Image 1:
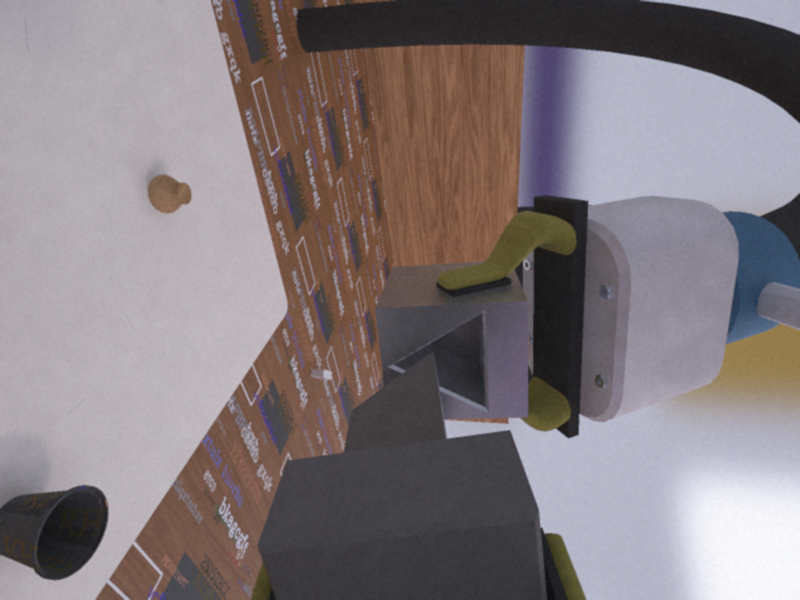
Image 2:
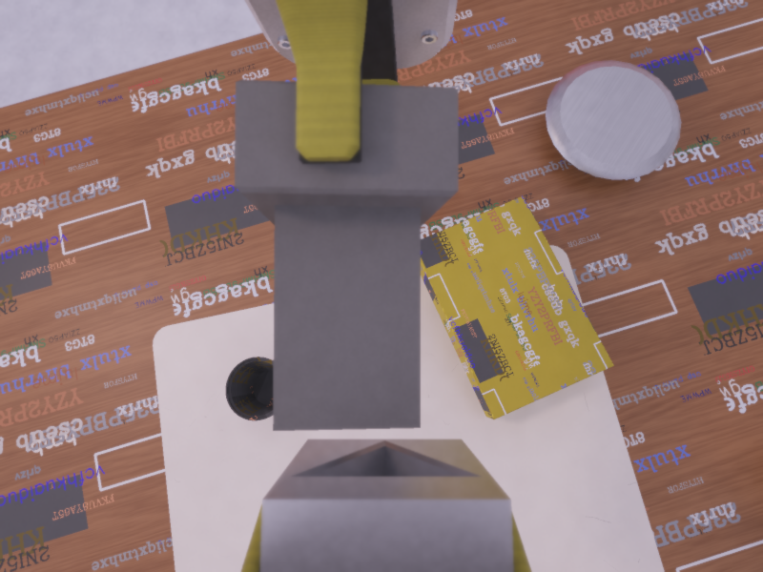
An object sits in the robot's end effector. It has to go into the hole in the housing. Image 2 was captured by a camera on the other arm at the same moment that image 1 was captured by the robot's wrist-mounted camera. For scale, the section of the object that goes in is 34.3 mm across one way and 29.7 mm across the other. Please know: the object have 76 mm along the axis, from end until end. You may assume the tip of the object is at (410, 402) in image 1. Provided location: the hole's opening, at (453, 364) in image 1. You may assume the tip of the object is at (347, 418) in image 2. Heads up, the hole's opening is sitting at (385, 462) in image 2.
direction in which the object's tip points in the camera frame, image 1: [0.01, -0.33, 0.94]
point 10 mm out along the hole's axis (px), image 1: (453, 379)
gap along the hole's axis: 7 mm
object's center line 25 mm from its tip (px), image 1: (412, 450)
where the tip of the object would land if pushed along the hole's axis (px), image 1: (412, 390)

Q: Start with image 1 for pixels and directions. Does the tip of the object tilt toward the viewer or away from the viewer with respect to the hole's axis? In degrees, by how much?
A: away, 1°
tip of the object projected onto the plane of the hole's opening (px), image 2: (347, 446)
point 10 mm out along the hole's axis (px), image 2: (385, 415)
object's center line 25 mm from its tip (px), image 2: (347, 320)

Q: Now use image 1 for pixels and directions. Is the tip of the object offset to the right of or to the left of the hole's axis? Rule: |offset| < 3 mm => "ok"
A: left
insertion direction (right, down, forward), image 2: [0.00, 0.99, -0.12]

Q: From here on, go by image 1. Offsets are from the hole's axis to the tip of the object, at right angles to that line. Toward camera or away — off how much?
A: 11 mm away from the camera.

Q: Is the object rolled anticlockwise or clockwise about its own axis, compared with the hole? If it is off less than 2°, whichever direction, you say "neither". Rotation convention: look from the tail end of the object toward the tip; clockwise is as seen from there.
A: anticlockwise

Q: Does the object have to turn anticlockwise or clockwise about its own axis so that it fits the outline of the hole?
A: clockwise
